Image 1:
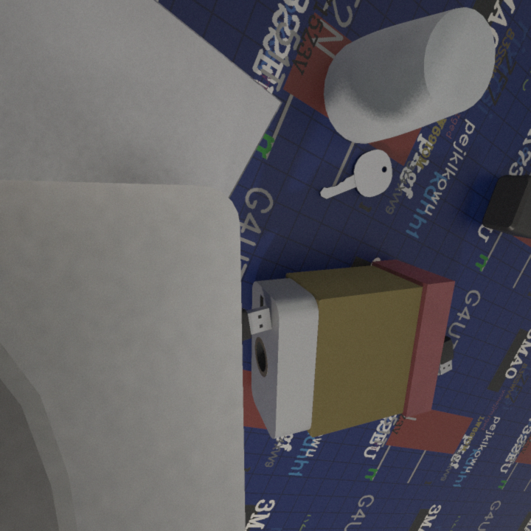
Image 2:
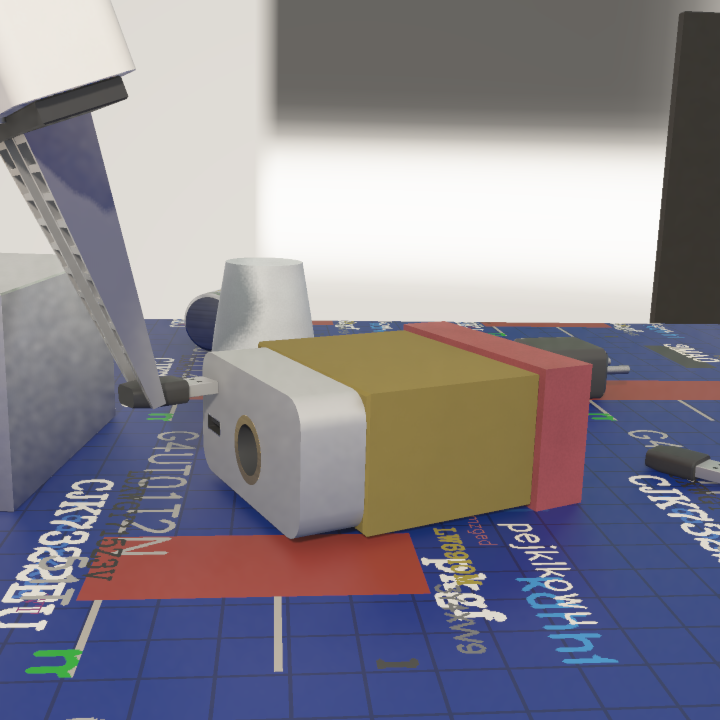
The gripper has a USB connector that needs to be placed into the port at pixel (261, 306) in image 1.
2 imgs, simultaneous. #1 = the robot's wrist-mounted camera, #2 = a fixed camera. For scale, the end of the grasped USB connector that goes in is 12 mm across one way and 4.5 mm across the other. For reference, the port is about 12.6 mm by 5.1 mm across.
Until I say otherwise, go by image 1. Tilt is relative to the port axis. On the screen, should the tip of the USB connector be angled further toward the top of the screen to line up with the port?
No
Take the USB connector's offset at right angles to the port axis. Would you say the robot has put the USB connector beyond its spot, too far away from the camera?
No
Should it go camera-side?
No.
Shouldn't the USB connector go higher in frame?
Yes
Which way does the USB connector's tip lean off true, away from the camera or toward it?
Toward
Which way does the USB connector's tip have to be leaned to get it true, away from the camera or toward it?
Away
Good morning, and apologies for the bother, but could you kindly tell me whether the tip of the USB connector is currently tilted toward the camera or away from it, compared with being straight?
Toward
